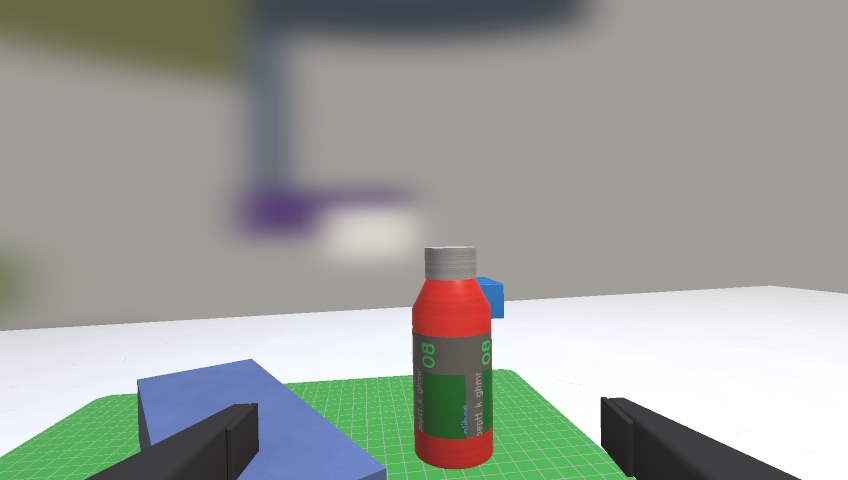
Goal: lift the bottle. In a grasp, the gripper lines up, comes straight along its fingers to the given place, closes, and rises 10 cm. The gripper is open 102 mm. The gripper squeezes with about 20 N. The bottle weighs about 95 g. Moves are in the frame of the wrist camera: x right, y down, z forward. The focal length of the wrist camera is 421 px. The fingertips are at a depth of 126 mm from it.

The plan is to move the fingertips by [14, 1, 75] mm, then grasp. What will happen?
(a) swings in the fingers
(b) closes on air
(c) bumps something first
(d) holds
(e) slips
b
